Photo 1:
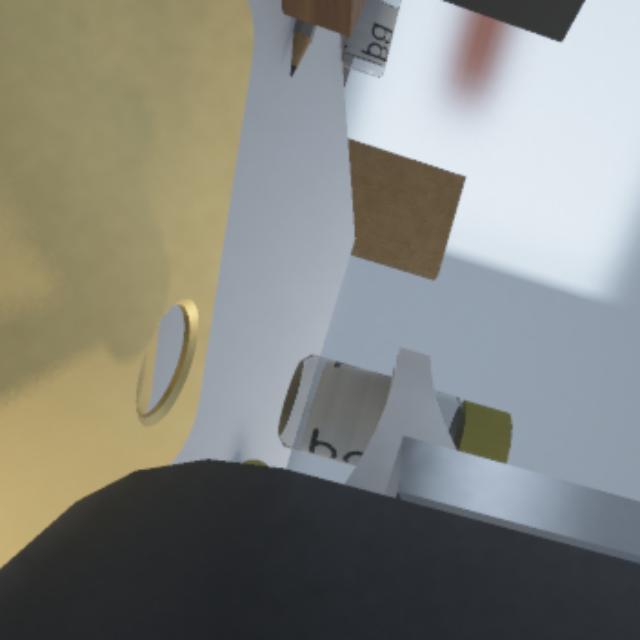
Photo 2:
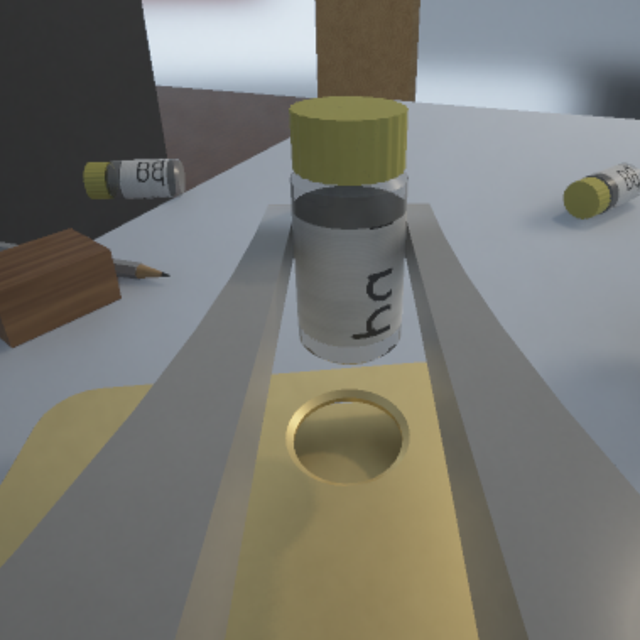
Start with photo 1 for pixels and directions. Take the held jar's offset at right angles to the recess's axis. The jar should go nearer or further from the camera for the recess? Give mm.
Nearer, 1.0 mm.
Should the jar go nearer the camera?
Yes
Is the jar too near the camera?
No
